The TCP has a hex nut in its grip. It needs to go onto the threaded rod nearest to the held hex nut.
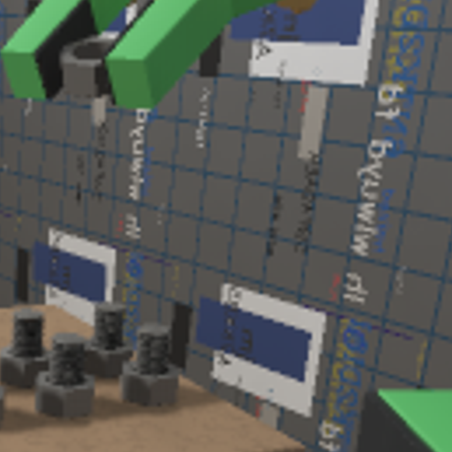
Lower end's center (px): (96, 83)
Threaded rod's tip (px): (68, 337)
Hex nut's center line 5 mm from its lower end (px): (94, 59)
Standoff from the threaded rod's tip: 52.8 mm
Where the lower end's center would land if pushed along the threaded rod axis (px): (79, 331)
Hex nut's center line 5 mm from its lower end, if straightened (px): (98, 57)
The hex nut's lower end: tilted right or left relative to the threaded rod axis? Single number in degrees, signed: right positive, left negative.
8
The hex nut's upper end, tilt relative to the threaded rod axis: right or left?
Left
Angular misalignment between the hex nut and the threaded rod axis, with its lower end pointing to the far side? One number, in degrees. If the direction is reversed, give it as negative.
21
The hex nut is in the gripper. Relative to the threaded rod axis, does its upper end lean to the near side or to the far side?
Near side
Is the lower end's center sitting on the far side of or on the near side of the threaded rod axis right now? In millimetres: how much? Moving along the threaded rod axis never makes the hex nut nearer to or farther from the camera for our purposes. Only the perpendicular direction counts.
Hard to tell from this view: probably between 2.0 mm to the near side and 10.0 mm to the far side. I'd look again from closer, or from another side.
